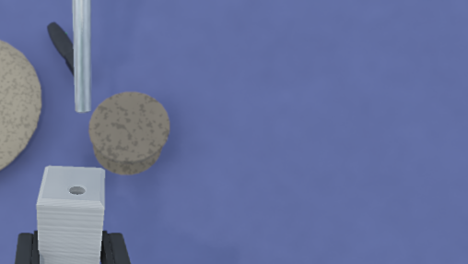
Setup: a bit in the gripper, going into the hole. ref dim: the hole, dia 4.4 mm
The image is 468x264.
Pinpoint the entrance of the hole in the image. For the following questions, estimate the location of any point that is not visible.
(77, 189)
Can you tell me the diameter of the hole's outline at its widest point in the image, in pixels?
16
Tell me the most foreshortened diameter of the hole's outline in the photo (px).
9
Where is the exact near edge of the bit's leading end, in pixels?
(83, 113)
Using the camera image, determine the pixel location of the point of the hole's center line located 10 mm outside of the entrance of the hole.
(78, 155)
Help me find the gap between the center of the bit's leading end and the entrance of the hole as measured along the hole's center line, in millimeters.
22
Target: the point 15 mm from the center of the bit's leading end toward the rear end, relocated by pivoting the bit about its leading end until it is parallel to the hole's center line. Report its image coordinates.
(86, 40)
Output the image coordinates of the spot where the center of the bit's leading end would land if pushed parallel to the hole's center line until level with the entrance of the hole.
(80, 191)
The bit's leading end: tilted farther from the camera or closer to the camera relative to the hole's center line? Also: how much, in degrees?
10° closer
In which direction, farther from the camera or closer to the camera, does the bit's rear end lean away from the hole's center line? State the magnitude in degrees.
10° farther
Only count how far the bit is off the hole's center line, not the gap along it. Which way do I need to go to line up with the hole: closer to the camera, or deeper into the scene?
Deeper into the scene.
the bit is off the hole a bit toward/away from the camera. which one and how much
toward, 1 mm
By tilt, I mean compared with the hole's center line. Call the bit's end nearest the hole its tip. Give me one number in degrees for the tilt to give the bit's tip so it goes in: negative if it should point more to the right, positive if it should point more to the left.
+3°
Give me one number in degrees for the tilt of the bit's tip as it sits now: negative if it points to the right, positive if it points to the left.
-3°
